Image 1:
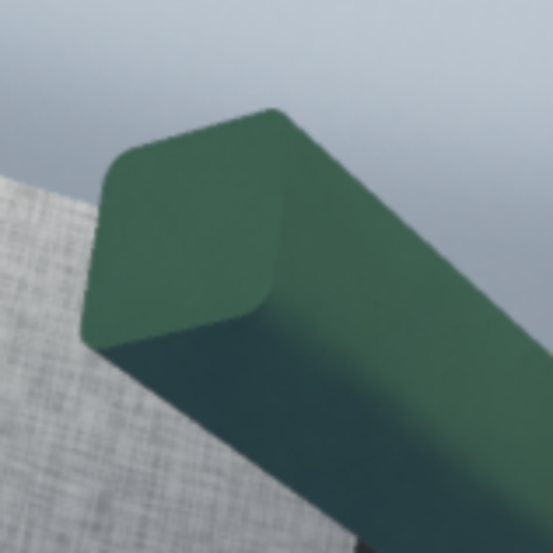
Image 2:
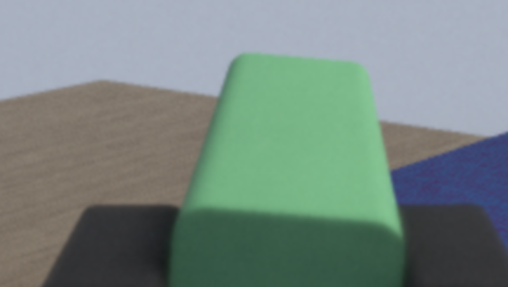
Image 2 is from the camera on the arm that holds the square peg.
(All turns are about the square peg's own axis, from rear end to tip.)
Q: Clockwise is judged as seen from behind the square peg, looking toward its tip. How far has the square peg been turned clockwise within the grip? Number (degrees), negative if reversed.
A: 5
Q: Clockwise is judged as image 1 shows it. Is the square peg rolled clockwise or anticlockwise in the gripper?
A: anticlockwise
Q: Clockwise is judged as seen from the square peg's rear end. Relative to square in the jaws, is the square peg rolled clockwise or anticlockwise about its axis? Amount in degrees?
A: clockwise, 5 degrees
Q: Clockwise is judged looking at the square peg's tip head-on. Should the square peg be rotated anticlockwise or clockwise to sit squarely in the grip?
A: clockwise
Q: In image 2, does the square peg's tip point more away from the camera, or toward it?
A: away
